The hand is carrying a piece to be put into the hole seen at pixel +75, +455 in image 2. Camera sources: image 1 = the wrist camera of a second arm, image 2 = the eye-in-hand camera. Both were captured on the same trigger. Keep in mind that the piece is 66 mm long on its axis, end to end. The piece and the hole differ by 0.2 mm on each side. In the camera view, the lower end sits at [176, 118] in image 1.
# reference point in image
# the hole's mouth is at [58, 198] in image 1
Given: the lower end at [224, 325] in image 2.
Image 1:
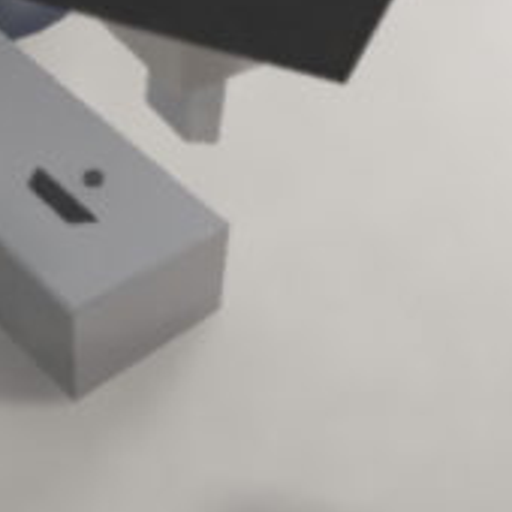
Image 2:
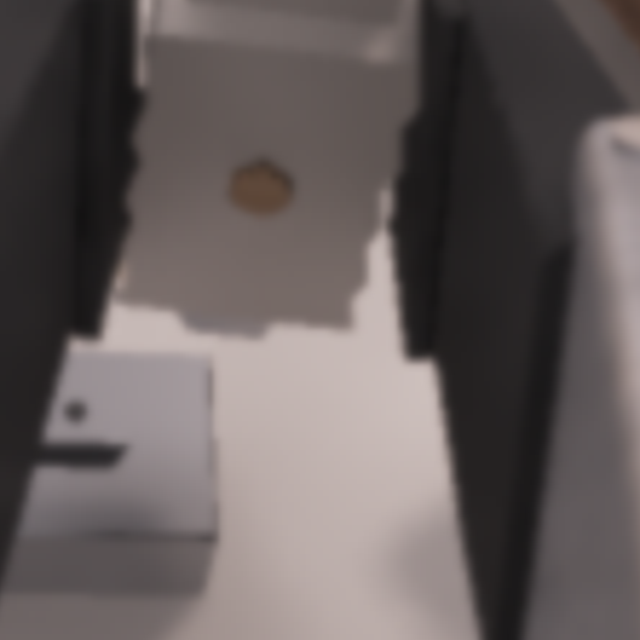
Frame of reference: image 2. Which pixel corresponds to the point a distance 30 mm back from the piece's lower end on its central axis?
[275, 62]

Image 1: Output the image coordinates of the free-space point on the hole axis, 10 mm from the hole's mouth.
[56, 115]

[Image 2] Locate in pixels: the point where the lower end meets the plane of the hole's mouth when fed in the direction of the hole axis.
[203, 418]

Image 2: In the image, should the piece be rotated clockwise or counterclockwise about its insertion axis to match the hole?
counterclockwise

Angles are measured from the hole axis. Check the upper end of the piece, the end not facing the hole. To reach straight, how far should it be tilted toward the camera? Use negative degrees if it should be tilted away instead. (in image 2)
3°

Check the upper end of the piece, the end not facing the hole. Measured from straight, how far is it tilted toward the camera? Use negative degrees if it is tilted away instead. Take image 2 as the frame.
-3°

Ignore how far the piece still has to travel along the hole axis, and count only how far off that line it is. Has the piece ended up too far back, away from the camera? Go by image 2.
Yes

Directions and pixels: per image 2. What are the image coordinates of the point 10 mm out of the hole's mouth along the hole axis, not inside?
[82, 396]

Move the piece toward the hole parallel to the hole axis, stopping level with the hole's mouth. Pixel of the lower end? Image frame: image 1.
[167, 247]
